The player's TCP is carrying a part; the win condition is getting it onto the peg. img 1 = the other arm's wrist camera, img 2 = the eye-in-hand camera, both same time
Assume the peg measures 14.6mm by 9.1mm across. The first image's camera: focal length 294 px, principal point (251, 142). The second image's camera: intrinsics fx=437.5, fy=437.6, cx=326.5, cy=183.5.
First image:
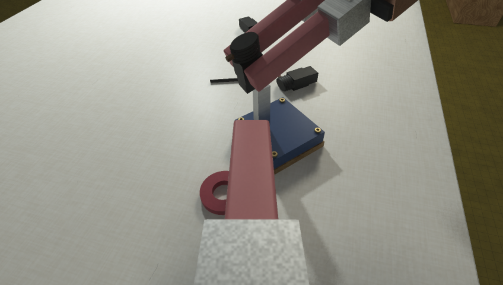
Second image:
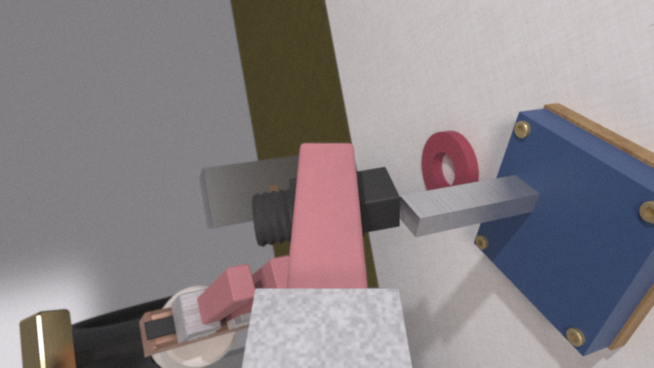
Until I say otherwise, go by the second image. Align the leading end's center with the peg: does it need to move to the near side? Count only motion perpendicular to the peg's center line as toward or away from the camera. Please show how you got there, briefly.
The second image: leading end at (392, 195), peg at (407, 216)
The first image: leading end at (251, 83), peg at (261, 86)
Let g be the gap along the axis, d the offset away from the second image's camera, and s the offset downward in the second image
s ≈ -8.7 mm
In the second image it looks 4.0 mm out along the axis: 0.87 g + 0.49 d + 0.01 s = 4.0
In the first image it looks 2.6 mm out along the axis: 0.8 g - 0.58 d - 0.15 s = 2.6
Solving: g = 3.4 mm, d = 2.4 mm
Answer: Yes

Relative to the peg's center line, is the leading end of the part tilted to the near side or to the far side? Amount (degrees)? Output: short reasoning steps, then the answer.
If it were straight, the part would be seen about 62° from end-on
It's seen about 78° from end-on
Its back end leans 78 - 62 = 16° to the far side, so its leading end points to the near side
Answer: 16° to the near side
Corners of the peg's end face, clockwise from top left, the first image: (252, 86), (265, 81), (270, 85), (257, 91)
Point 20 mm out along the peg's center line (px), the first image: (261, 67)
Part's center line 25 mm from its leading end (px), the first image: (248, 65)
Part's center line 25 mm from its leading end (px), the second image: (328, 207)
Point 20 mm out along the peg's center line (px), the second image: (360, 225)
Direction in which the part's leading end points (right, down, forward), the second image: [0.98, -0.17, 0.07]
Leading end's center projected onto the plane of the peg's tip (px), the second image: (400, 194)
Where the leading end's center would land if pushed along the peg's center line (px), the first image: (251, 86)
